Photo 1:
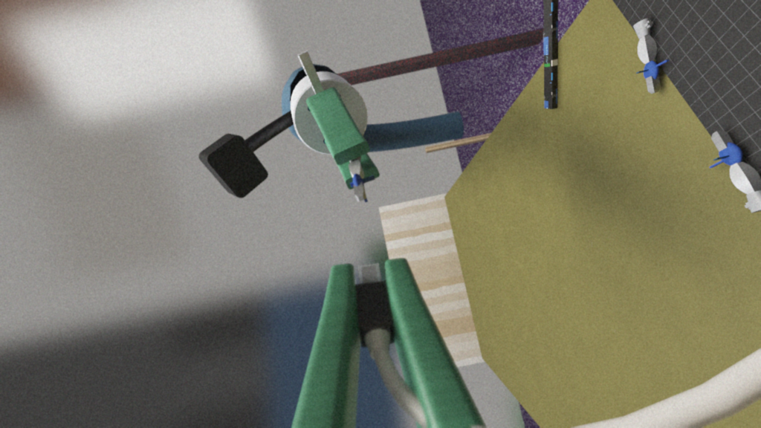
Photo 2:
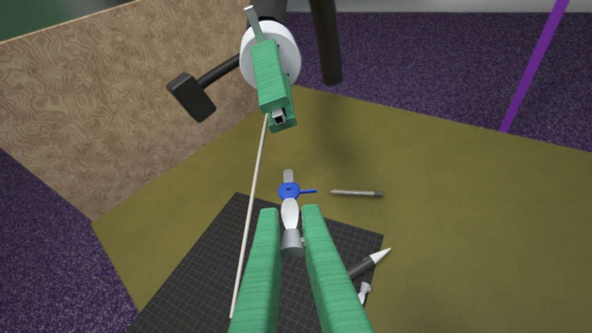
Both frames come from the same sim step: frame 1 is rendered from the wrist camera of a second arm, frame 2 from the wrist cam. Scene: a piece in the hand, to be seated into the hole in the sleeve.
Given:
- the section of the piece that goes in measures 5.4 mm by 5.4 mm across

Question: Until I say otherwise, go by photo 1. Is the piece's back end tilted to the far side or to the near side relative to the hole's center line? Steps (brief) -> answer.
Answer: Leading end at (361, 198)
50 mm back along its center line: (354, 159)
If it were straight, that would be at (356, 163)
The difference has a component of 4.5 px to the near side
At about 1.36 px/mm, that's 4.5 / 1.36 = 3.3 mm
Its back end leans asin(3.3 / 50) = 4° that way, so its leading end points to the far side
Answer: near side
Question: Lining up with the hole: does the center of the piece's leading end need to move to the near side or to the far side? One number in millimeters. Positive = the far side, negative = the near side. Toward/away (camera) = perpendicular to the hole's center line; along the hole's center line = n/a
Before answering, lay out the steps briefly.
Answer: Photo 1: leading end at (361, 198), hole at (368, 271)
Photo 2: leading end at (288, 171), hole at (278, 119)
Let g be the gap along the axis, d the offset away from photo 1's camera, and s the offset to the right in photo 1
s ≈ 0.9 mm
In photo 1 it looks 40.6 mm out along the axis: 0.67 g - 0.74 d = 40.6
In photo 2 it looks 1.1 mm across the axis (right is positive): 0.98 d + 0.2 s = 1.1
Solving: g = 61.6 mm, d = 0.9 mm
Answer: -0.9
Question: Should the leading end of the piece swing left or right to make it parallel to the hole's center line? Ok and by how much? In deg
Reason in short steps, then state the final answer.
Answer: Leading end at (361, 198)
50 mm back along its center line: (354, 159)
If it were straight, that would be at (356, 163)
The difference has a component of 0.8 px left
At about 1.45 px/mm, that's 0.8 / 1.45 = 0.6 mm
Its back end leans asin(0.6 / 50) = 1° that way, so its leading end points right
Answer: left, 1°
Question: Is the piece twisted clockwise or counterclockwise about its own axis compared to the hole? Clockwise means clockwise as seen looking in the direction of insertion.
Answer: clockwise
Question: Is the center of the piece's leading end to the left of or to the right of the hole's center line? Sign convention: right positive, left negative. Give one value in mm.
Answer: 0.9
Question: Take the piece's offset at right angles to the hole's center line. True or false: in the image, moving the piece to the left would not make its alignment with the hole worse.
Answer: True
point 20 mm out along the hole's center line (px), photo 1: (365, 241)
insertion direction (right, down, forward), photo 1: [0.12, 0.53, -0.84]
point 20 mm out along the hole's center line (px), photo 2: (280, 133)
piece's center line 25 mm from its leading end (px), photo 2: (289, 202)
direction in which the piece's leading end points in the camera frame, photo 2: [-0.06, -0.65, 0.76]
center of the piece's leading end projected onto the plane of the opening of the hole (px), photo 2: (280, 120)
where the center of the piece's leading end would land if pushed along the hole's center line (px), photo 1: (371, 272)
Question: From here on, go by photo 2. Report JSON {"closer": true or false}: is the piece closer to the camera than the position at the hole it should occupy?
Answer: {"closer": false}
